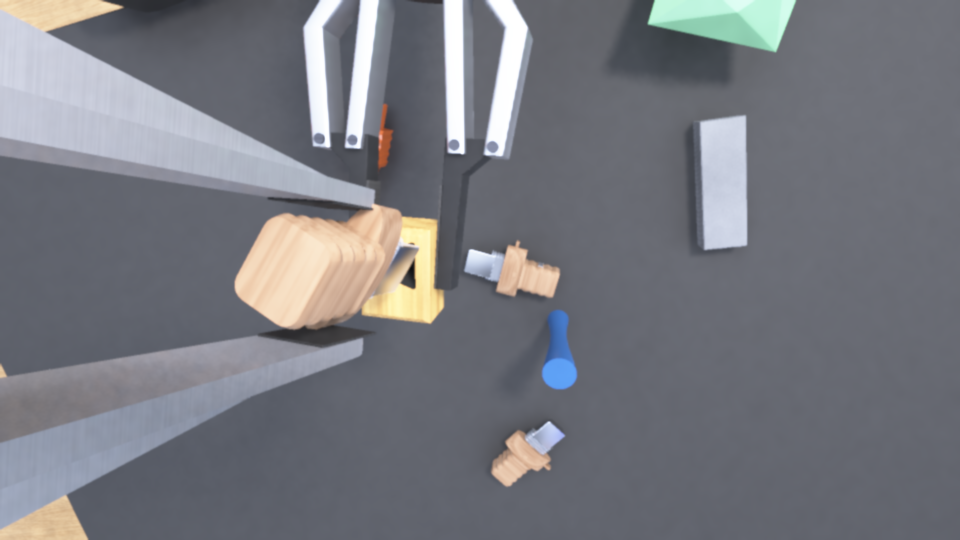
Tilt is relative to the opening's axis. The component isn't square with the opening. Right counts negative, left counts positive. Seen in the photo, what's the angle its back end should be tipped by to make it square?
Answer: 2°
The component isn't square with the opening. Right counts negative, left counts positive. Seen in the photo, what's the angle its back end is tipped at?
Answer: -2°
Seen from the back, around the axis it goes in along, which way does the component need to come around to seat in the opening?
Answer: Counterclockwise
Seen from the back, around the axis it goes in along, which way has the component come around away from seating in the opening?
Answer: Clockwise
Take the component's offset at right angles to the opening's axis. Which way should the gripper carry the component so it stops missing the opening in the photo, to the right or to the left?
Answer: It should carry it to the left.
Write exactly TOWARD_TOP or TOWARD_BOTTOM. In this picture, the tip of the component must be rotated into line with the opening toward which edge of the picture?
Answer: TOWARD_TOP
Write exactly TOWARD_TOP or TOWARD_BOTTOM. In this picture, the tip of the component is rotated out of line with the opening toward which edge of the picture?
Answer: TOWARD_BOTTOM
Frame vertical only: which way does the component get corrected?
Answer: Toward the bottom
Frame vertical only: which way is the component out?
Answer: Toward the top
